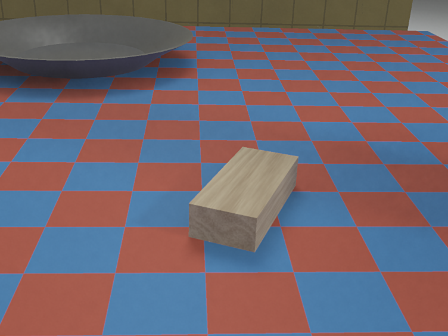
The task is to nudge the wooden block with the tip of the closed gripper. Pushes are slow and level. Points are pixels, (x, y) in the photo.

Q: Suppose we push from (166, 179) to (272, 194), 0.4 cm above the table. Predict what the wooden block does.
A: It slides, and turns clockwise by about 40° (seen from above).
